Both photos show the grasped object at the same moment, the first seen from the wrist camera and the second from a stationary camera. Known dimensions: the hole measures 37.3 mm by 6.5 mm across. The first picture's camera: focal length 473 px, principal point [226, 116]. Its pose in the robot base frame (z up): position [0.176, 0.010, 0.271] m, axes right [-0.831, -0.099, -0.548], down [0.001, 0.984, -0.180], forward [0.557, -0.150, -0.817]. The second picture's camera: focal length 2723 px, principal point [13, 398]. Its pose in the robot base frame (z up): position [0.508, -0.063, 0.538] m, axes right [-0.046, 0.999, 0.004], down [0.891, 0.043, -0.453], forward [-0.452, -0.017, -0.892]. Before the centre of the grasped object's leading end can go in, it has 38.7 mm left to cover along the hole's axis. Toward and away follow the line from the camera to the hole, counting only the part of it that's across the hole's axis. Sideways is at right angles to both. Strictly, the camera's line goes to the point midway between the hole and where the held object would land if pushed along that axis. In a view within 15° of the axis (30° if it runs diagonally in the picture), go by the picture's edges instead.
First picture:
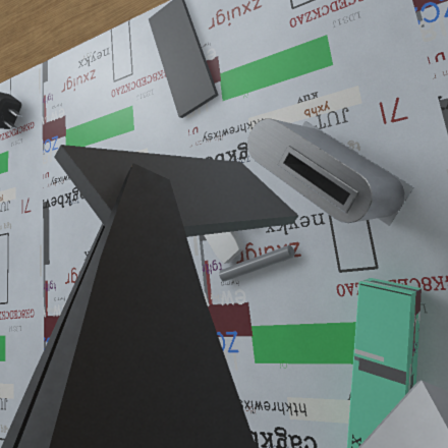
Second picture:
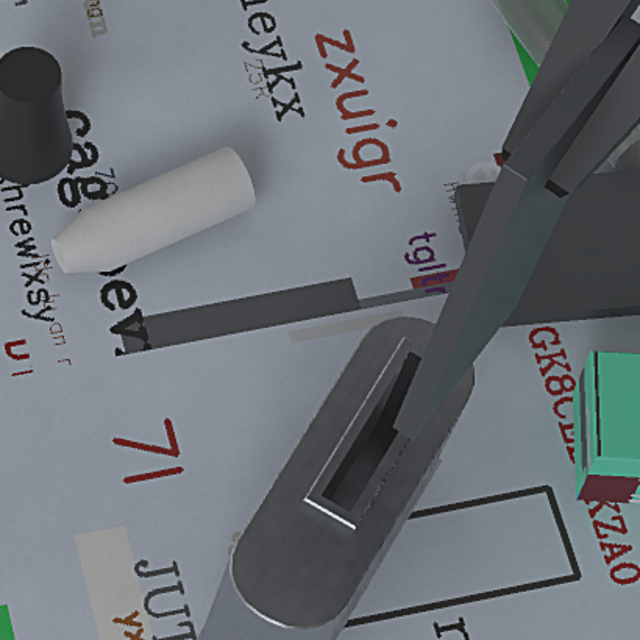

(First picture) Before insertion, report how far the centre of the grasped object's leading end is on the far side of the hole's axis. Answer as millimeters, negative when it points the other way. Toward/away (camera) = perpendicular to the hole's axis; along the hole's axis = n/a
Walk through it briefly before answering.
The first picture: leading end at [266, 191], hole at [315, 177]
The second picture: leading end at [455, 366], hole at [380, 430]
Let g be the gap along the axis, d the offset away from the first picture's camera, and s the offset downward in the first picture
s ≈ 6.3 mm
In the first picture it looks 20.1 mm out along the axis: 0.42 g + 0.91 d - 0.03 s = 20.1
In the second picture it looks 16.4 mm out along the axis: 0.45 g - 0.8 d + 0.4 s = 16.4
Solving: g = 38.7 mm, d = 4.4 mm
Answer: 4.4
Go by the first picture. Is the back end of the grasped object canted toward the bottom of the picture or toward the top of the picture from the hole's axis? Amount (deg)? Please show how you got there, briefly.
Leading end at [266, 191]
50 mm back along its center line: [191, 191]
If it were straight, that would be at [189, 193]
The difference has a component of 1.7 px toward the top of the picture
At about 3.03 px/mm, that's 1.7 / 3.03 = 0.6 mm
Its back end leans asin(0.6 / 50) = 1° that way, so its leading end points toward the bottom of the picture
Answer: 1 degree up
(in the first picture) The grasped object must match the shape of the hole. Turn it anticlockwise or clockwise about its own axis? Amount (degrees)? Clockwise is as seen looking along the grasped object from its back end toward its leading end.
6 degrees anticlockwise
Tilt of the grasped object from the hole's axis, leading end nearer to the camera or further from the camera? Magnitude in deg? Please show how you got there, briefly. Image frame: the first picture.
Leading end at [266, 191]
50 mm back along its center line: [191, 191]
If it were straight, that would be at [189, 193]
The difference has a component of 2.0 px nearer to the camera
At about 2.31 px/mm, that's 2.0 / 2.31 = 0.9 mm
Its back end leans asin(0.9 / 50) = 1° that way, so its leading end points further from the camera
Answer: 1 degree further
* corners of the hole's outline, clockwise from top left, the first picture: [288, 152], [350, 193], [343, 205], [282, 163]
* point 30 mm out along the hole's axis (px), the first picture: [285, 176]
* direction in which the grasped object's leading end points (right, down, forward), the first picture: [0.57, 0.13, 0.81]
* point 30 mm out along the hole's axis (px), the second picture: [410, 364]
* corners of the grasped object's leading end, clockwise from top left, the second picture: [496, 293], [516, 306], [412, 441], [392, 427]
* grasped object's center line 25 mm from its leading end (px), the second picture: [483, 303]
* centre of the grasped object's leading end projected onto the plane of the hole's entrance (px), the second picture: [413, 450]
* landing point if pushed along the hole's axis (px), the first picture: [307, 190]
